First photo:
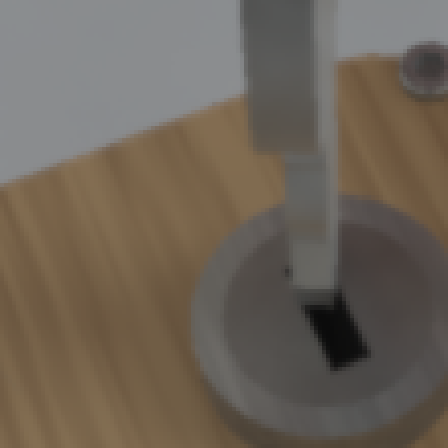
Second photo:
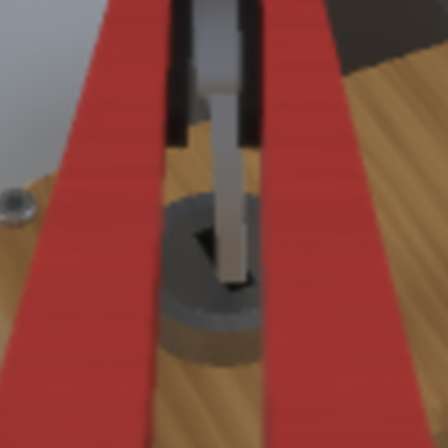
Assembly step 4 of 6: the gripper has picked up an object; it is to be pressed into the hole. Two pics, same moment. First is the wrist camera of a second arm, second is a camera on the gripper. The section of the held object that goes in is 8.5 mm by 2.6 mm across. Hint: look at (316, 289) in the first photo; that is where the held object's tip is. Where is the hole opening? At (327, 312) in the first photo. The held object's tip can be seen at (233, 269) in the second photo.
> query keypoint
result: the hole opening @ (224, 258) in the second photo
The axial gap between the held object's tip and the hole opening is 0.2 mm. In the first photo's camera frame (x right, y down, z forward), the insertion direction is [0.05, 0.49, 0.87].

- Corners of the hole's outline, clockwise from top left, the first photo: (284, 269), (323, 254), (371, 356), (332, 372)
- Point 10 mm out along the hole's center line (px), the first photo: (317, 241)
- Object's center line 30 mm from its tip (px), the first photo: (306, 37)
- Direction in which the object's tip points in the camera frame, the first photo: [0.00, 0.51, 0.86]
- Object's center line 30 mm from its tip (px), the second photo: (223, 48)
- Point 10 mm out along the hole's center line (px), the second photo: (226, 187)
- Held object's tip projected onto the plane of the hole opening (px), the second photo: (233, 271)
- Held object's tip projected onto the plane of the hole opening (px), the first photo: (316, 291)
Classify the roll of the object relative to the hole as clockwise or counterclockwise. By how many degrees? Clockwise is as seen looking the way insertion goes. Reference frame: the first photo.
Clockwise, 26.3°
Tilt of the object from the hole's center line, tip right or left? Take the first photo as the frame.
Left
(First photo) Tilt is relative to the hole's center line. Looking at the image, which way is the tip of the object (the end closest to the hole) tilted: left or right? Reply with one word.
left
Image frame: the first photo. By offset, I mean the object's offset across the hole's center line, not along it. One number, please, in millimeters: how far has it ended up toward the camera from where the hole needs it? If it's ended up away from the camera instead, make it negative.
-1.8 mm
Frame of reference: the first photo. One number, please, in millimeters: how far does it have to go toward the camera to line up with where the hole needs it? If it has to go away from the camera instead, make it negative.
+1.8 mm
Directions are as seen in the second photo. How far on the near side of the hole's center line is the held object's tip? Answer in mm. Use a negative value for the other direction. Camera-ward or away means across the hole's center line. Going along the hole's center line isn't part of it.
1.6
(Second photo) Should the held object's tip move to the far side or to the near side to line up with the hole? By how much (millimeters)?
Far side, 1.6 mm
